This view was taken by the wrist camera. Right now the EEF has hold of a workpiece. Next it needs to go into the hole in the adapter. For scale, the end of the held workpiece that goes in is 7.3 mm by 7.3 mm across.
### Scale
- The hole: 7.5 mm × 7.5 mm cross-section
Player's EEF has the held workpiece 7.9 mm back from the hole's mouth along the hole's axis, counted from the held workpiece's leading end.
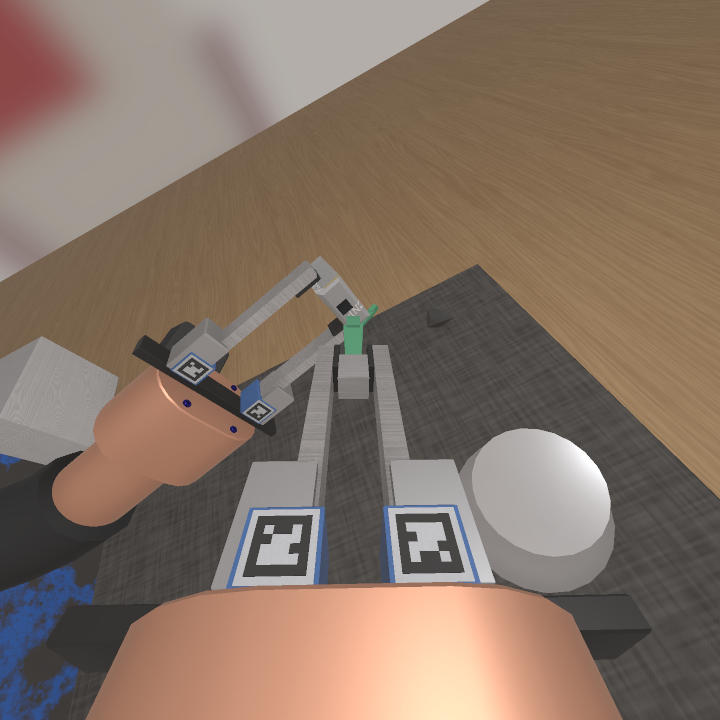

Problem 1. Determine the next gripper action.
Swing the workpiece's rear end 19 degrees to the right, pivoting on its leading end. Twist it 36 degrees anticlockwise, as seen from its rear end. Move the workpiece 0.2 cm to the left and 0.6 cm toward the top of the picture. Then guide it straight in.
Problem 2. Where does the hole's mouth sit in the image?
[344, 307]
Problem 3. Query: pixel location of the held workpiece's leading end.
[353, 321]
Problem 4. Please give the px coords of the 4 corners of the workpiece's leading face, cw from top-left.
[346, 315], [359, 315], [359, 327], [346, 327]
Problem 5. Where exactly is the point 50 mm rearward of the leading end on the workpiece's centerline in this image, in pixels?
[353, 371]
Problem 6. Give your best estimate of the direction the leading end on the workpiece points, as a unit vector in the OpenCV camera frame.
[-0.02, -0.53, 0.85]
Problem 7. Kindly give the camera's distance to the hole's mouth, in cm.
18.3 cm
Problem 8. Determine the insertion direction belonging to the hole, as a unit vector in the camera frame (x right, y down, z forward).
[-0.35, -0.51, 0.79]
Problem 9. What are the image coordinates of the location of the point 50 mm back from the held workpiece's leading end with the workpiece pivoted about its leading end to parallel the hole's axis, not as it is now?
[390, 368]
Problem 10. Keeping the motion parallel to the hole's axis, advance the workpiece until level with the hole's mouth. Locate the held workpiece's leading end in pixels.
[348, 316]
